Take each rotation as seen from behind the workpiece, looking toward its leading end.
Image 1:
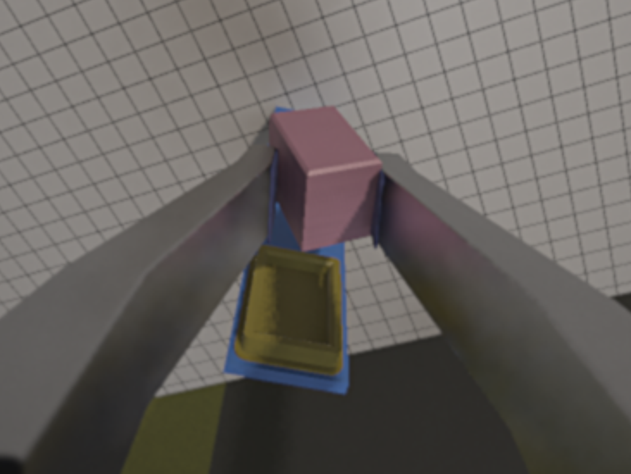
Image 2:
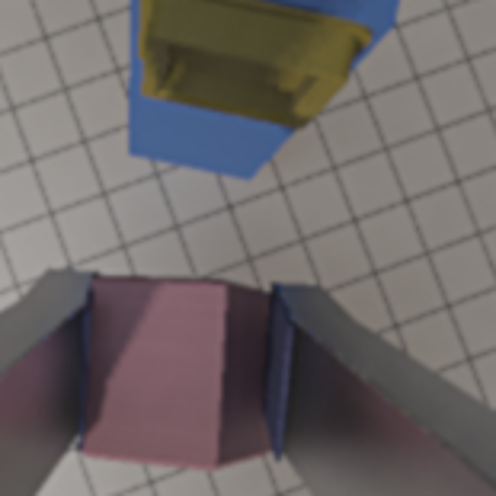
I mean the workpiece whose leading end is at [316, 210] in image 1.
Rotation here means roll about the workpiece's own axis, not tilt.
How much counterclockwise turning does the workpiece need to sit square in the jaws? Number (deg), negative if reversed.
-22
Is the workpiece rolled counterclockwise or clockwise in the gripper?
counterclockwise
